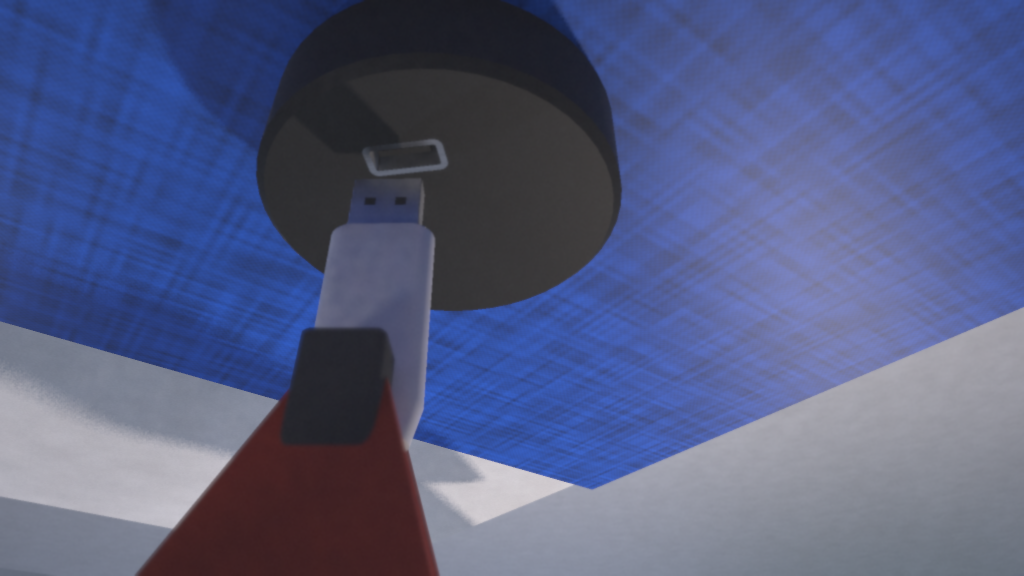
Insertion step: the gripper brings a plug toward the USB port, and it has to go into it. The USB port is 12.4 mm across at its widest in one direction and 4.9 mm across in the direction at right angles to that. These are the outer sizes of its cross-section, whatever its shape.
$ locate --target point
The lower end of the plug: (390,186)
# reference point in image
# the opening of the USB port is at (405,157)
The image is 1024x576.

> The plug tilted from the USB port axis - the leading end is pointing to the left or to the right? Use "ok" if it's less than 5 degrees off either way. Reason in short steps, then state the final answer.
Leading end at (390,186)
20 mm back along its center line: (379,274)
If it were straight, that would be at (377,274)
The difference has a component of 2.0 px to the right
At about 6.23 px/mm, that's 2.0 / 6.23 = 0.3 mm
Its rear end leans asin(0.3 / 20) = 1° that way, so its leading end points to the left
Answer: ok
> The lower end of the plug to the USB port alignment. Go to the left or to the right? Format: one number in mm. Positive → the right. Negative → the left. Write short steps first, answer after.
Leading end at (390,186), USB port at (405,157)
Gap along the axis ≈ 4.6 mm
Pushed straight in, it lands at (392,169)
Its miss has a component of 11.0 px to the left
Scale that way ≈ 5.55 px/mm
Offset = 11.0 / 5.55 = 2.0 mm
Answer: +2.0
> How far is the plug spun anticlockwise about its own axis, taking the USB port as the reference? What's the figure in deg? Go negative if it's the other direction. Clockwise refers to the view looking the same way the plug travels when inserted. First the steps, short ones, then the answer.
Across its leading end, its midline runs from (357,187) to (423,186)
Matched to the USB port, that would run from (358,190) to (422,183)
So it's rolled about 8° clockwise
Answer: -8
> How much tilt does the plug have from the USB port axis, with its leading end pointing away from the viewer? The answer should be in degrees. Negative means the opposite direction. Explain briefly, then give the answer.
Leading end at (390,186)
20 mm back along its center line: (379,274)
If it were straight, that would be at (377,274)
The difference has a component of 0.4 px toward the viewer
At about 3.65 px/mm, that's 0.4 / 3.65 = 0.1 mm
Its rear end leans asin(0.1 / 20) = 0° that way
Answer: 0
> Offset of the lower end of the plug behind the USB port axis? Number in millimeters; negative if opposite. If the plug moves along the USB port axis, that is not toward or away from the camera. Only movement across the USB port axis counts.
+3.3
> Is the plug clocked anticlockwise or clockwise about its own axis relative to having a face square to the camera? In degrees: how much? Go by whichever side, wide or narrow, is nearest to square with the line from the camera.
13 degrees anticlockwise
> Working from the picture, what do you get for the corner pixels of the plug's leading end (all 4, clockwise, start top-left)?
(354,178), (422,177), (424,195), (359,196)
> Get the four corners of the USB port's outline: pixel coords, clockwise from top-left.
(368,151), (435,144), (441,164), (376,171)
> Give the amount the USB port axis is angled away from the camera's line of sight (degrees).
43
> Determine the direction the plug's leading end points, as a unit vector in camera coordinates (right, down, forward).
[-0.02, -0.80, 0.59]
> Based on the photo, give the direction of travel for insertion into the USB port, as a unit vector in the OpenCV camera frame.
[0.00, -0.80, 0.59]
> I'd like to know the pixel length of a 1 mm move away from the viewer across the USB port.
4.0
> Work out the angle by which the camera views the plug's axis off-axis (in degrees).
46
